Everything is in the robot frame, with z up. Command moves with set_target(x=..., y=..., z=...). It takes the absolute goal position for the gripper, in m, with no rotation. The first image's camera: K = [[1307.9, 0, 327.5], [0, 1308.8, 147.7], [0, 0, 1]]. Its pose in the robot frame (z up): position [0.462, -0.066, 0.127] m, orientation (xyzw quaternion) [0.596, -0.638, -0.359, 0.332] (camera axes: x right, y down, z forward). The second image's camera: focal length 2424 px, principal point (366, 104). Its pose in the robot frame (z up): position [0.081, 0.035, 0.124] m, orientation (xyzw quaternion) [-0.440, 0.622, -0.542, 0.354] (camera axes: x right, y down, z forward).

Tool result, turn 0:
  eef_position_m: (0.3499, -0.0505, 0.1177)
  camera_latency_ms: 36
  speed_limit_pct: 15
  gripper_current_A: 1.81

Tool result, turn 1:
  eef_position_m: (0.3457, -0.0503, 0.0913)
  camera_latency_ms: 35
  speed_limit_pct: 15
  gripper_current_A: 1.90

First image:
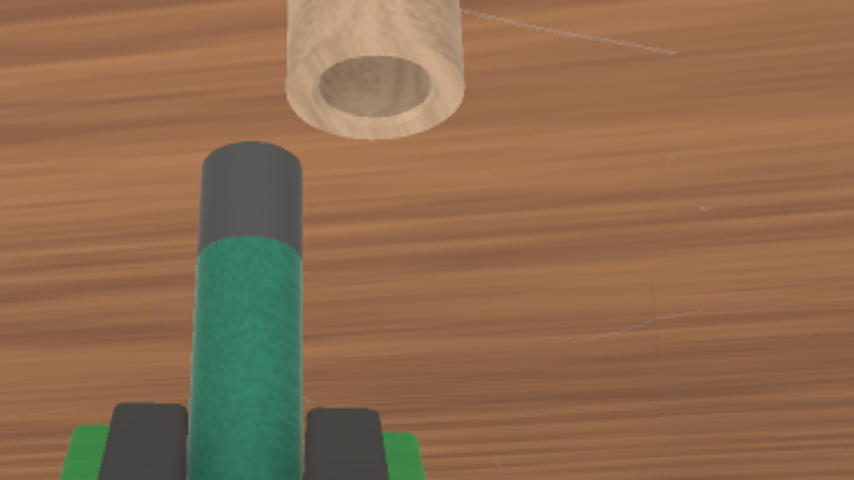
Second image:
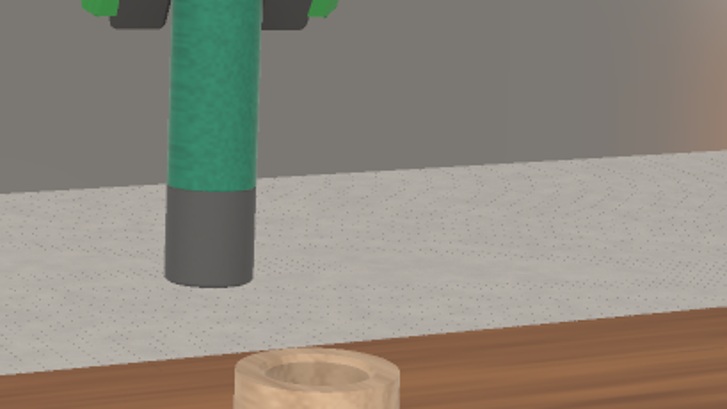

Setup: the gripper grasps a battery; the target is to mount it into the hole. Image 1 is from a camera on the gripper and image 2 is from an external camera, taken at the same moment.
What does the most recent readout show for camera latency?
35 ms
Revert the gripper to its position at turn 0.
set_target(x=0.3499, y=-0.0505, z=0.1177)
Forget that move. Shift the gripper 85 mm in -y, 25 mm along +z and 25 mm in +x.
set_target(x=0.3707, y=-0.1353, z=0.1163)
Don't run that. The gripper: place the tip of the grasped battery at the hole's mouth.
set_target(x=0.3427, y=-0.0632, z=0.0805)
